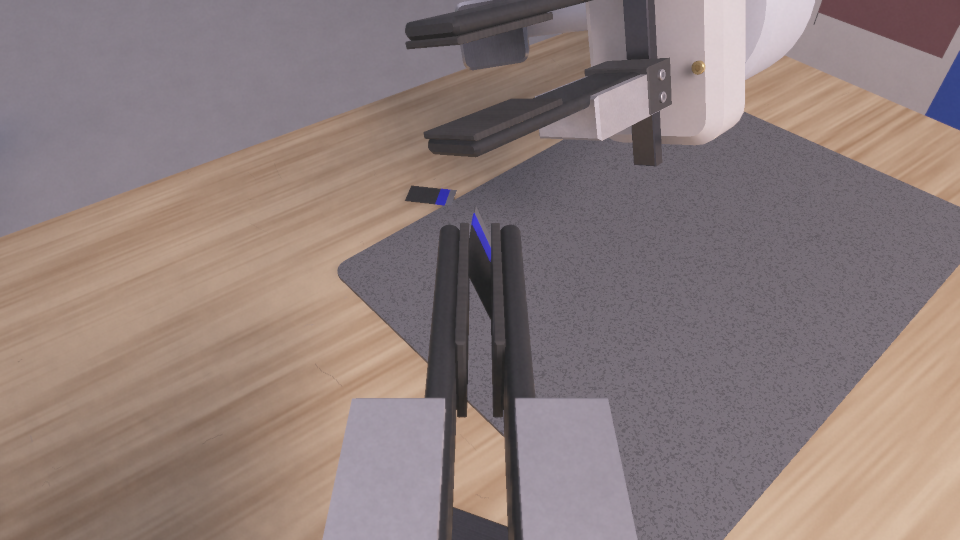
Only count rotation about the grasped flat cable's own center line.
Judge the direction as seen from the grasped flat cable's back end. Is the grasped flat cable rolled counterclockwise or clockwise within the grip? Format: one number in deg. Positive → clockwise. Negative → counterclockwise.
-22.6
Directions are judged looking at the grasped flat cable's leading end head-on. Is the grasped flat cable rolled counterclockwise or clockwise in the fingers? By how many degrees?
Clockwise, 22.6°
